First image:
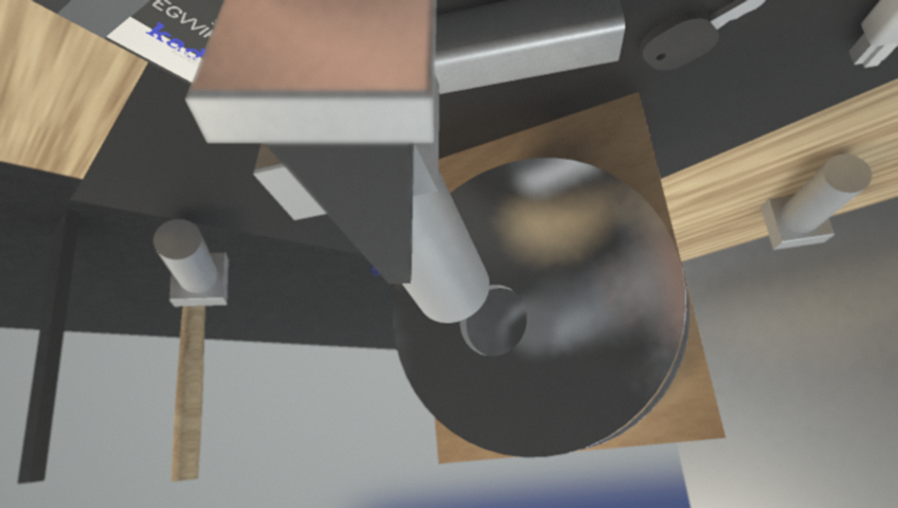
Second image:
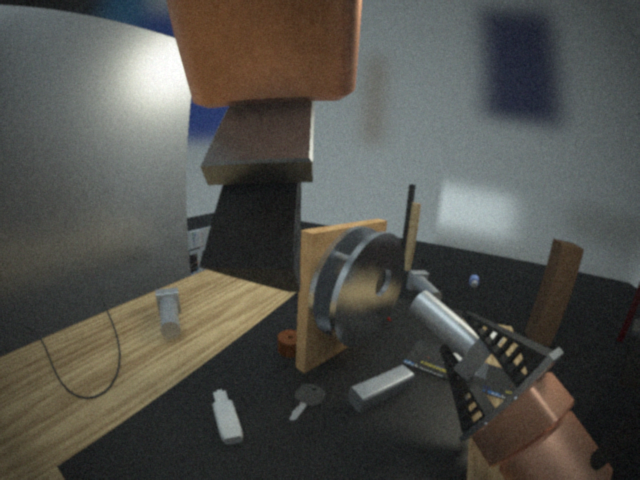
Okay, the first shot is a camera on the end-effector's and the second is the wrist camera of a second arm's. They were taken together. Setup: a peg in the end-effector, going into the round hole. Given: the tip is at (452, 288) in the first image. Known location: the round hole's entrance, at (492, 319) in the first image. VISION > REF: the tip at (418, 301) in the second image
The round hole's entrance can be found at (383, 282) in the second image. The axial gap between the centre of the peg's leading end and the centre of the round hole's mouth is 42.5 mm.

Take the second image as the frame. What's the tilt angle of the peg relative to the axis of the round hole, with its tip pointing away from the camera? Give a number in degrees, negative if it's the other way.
+2
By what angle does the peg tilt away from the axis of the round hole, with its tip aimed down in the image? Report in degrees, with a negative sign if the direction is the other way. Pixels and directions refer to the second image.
-18
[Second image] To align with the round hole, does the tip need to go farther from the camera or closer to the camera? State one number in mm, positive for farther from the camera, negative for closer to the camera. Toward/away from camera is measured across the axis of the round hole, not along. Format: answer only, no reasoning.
+1.3
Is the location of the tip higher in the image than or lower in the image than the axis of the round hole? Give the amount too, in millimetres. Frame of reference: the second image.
lower, 4.5 mm
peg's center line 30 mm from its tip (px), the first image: (422, 238)
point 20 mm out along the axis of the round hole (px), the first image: (472, 311)
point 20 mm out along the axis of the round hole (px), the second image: (400, 289)
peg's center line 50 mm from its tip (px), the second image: (458, 335)
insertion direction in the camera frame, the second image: [-0.71, -0.23, 0.67]
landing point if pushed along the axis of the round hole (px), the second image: (381, 286)
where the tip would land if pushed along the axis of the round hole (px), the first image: (498, 310)
